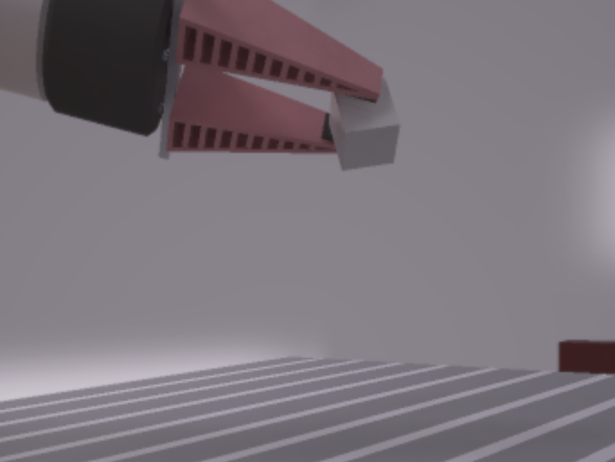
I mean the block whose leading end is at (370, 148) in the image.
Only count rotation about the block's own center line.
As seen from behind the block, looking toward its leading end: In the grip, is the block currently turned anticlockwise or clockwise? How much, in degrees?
Clockwise, 11°
